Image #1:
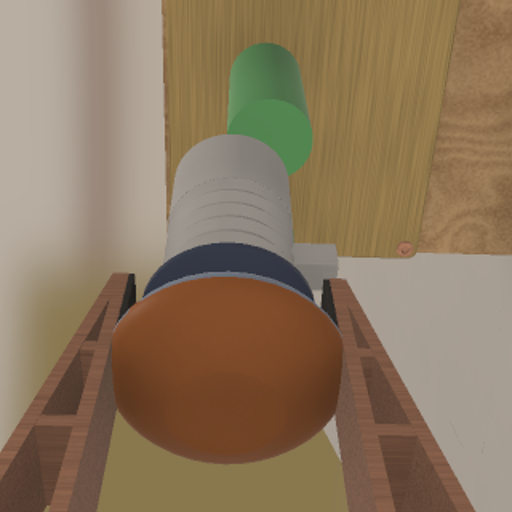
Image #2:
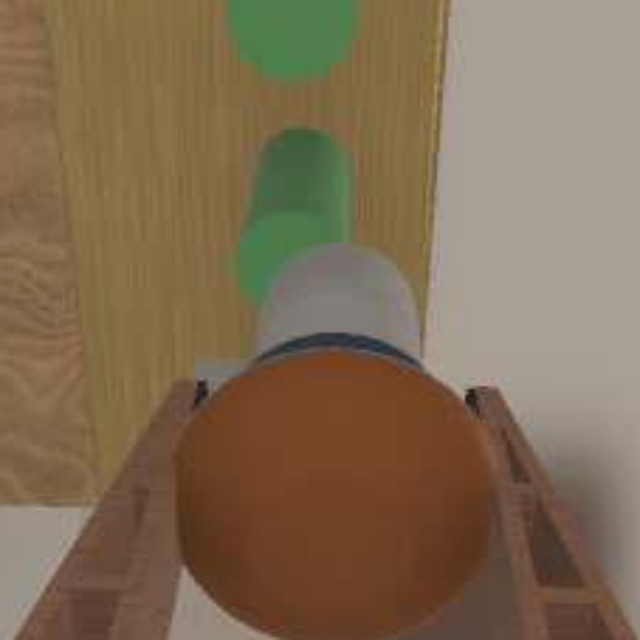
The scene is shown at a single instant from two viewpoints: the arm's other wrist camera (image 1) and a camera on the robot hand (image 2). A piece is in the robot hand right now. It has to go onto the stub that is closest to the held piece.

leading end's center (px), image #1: [231, 185]
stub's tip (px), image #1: [269, 141]
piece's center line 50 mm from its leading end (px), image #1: [228, 308]
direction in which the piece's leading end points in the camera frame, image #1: [0.02, -0.61, 0.80]
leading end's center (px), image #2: [338, 314]
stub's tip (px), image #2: [291, 266]
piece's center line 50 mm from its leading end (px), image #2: [335, 436]
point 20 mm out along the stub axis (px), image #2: [286, 307]
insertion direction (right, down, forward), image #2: [0.02, -0.51, 0.86]
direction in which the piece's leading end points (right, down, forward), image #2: [0.02, -0.43, 0.90]
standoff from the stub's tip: 26.2 mm
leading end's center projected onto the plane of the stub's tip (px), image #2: [339, 259]
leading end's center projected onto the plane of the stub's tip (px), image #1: [232, 146]

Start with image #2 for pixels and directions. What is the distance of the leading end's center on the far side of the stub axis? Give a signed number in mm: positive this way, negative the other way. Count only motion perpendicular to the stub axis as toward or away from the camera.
-2.5

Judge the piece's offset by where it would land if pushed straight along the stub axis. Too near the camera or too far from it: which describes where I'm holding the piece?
Too near the camera.

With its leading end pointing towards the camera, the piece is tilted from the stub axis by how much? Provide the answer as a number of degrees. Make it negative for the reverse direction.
-5

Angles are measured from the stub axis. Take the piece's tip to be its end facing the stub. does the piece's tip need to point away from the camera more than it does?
no

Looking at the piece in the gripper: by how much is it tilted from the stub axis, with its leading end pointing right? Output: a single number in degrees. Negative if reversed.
0
